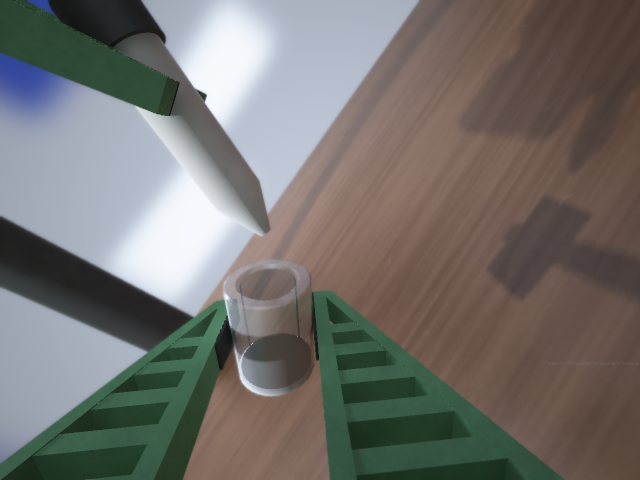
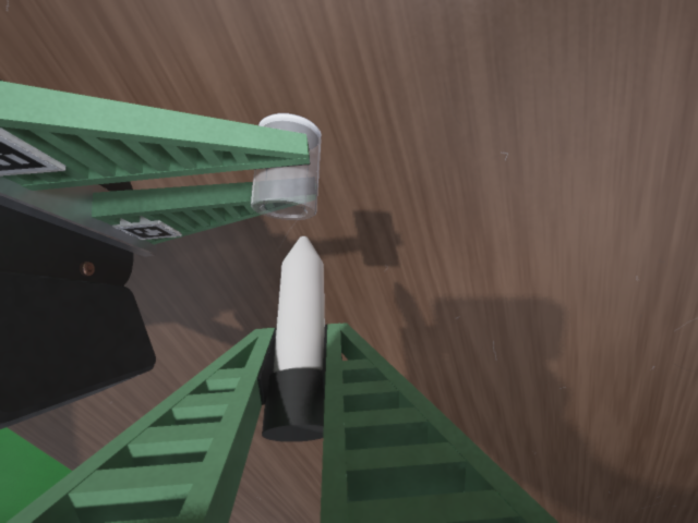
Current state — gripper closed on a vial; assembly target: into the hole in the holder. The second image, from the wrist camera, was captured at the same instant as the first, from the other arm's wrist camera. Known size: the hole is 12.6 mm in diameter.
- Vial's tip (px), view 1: (265, 232)
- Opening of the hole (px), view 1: (267, 280)
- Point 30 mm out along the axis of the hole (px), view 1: (251, 140)
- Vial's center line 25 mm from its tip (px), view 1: (193, 135)
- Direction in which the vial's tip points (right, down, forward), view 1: [0.53, 0.79, 0.32]
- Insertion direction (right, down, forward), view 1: [0.02, 0.90, 0.44]
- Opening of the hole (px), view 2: (284, 211)
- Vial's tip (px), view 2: (303, 239)
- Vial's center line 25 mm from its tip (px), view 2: (301, 312)
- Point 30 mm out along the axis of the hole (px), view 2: (276, 310)
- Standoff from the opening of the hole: 8.8 mm
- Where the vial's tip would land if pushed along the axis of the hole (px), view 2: (305, 211)
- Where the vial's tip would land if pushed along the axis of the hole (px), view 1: (269, 265)
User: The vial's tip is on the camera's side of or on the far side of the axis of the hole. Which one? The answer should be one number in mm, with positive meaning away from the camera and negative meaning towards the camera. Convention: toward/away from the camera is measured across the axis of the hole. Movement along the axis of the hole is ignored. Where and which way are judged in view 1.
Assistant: 6.5
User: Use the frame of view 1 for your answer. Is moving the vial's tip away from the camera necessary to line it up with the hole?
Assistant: No
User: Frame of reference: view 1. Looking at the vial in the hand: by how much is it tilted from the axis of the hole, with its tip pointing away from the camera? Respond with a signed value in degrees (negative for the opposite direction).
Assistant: -11
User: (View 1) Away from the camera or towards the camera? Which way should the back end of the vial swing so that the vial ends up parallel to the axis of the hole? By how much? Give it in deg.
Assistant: 11° towards
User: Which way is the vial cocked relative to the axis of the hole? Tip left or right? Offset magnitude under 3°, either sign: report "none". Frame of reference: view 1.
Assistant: Right
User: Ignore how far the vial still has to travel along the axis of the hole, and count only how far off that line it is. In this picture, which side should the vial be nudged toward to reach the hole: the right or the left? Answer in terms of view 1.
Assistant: It should be nudged toward the left.
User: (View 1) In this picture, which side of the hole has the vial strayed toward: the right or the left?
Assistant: It has strayed toward the right.
